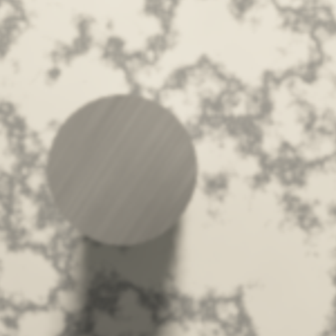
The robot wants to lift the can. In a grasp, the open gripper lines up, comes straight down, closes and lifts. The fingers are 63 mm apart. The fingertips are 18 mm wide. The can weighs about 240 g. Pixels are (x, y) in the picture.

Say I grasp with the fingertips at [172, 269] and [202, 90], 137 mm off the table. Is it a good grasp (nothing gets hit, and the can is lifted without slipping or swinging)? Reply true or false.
false
